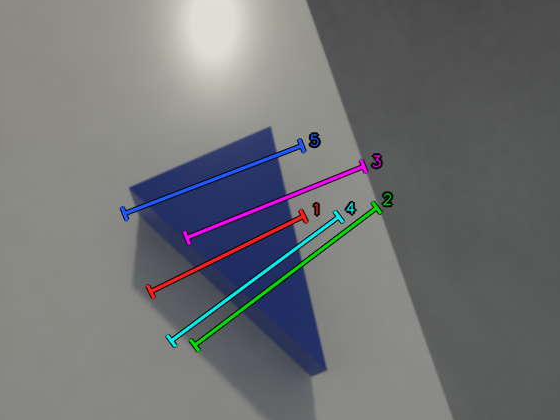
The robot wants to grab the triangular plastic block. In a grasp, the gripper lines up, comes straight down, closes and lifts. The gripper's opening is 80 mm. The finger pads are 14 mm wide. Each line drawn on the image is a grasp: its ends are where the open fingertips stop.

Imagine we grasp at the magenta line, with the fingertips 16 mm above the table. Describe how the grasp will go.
A finger hits the triangular plastic block on the way in.
